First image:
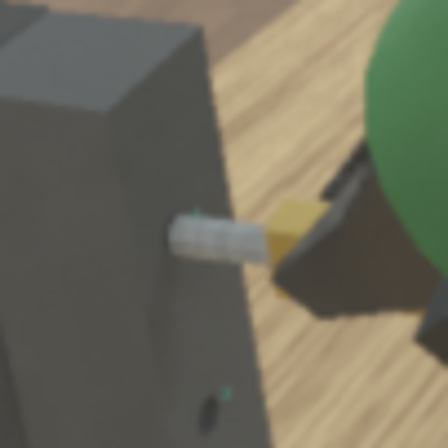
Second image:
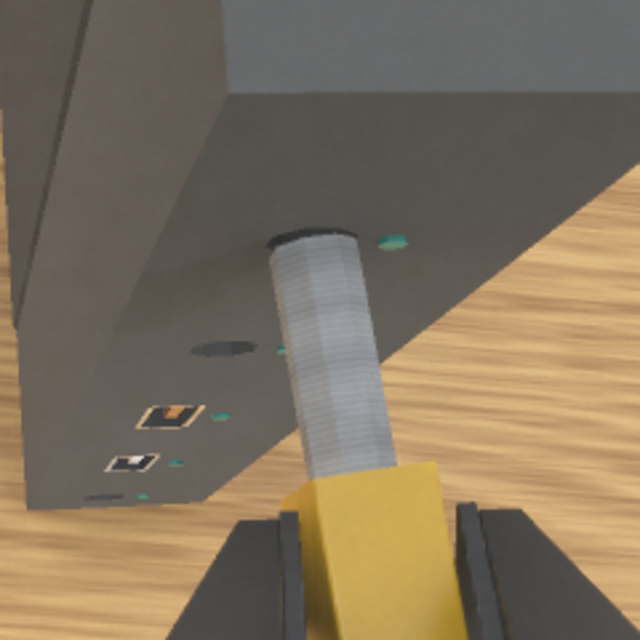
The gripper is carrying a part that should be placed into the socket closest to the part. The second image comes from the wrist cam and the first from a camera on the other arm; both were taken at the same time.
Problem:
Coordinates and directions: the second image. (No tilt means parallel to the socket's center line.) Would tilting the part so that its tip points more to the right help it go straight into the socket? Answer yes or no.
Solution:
yes

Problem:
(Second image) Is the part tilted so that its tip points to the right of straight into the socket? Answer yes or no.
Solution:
no

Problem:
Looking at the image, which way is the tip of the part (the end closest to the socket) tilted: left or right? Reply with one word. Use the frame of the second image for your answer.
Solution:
left
